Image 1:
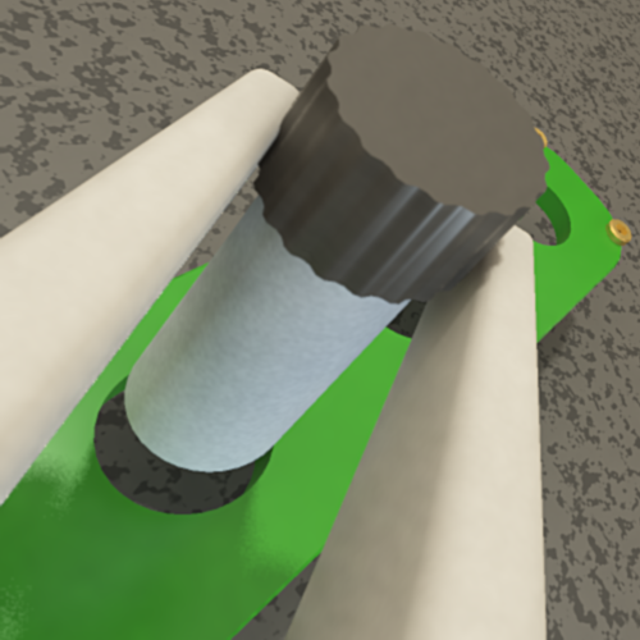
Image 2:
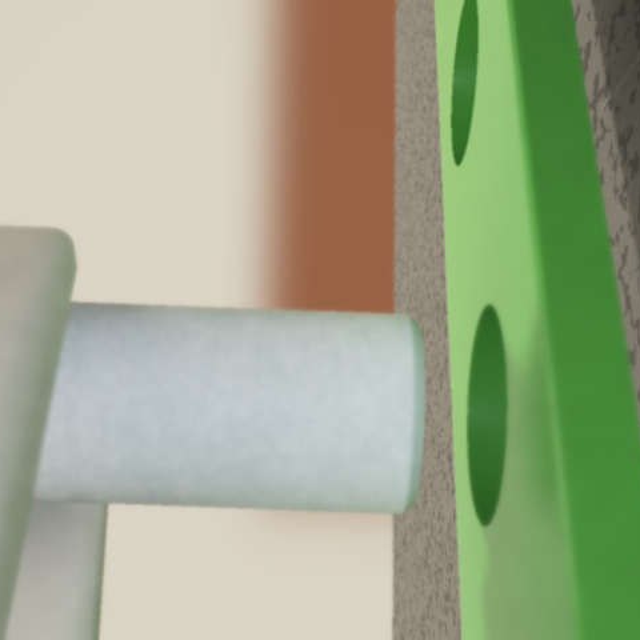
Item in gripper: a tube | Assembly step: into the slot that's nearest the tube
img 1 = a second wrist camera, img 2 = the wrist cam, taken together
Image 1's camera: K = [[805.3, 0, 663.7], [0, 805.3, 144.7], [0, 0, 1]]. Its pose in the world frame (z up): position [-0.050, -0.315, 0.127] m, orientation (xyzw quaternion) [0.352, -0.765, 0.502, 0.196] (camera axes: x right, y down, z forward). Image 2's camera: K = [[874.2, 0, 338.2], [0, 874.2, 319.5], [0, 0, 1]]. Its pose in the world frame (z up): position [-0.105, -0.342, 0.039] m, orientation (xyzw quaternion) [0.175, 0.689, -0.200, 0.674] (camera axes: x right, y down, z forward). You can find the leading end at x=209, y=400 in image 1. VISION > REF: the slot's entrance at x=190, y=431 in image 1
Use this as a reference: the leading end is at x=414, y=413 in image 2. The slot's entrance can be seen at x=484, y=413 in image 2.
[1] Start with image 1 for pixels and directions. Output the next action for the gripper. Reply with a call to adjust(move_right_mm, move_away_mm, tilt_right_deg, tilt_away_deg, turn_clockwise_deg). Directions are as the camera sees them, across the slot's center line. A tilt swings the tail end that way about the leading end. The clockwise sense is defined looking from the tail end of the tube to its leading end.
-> adjust(0.6, -0.3, 0, 0, 0)
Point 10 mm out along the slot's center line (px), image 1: x=224, y=390
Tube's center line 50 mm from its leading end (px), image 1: x=427, y=139
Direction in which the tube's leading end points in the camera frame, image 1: [-0.65, 0.63, 0.42]
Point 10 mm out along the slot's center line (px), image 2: x=377, y=409
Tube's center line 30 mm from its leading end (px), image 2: x=94, y=401
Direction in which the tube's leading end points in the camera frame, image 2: [1.00, 0.04, 0.01]
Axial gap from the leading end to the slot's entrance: 6.5 mm
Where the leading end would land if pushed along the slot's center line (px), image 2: x=483, y=416
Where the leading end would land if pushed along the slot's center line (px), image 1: x=187, y=426
